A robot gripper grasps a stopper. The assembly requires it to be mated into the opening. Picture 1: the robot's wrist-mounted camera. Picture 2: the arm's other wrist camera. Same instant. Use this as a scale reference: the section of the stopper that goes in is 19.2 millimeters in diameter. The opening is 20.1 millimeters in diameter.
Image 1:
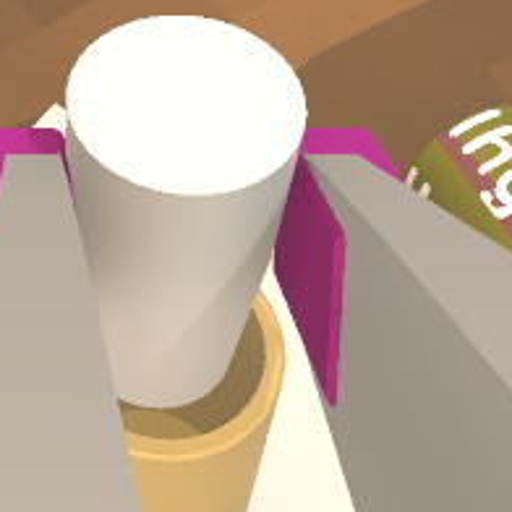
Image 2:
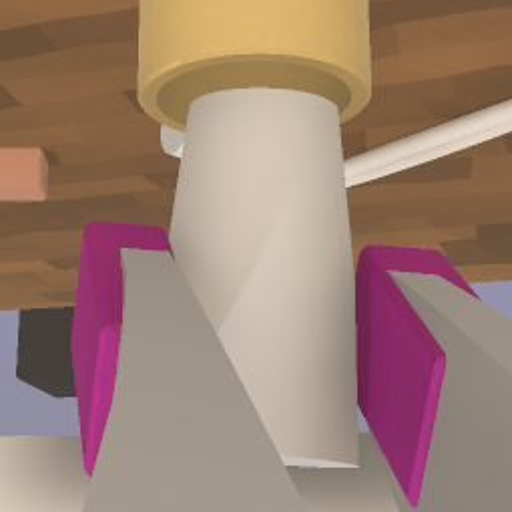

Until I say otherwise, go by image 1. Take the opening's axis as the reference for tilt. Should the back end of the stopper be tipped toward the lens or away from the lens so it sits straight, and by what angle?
Toward the lens, 7°
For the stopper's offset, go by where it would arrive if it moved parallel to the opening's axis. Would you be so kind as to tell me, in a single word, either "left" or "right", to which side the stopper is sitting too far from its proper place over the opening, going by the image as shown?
left
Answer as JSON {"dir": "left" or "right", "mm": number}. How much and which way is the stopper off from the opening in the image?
{"dir": "left", "mm": 1.0}
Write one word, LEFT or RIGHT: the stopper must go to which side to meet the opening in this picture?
RIGHT
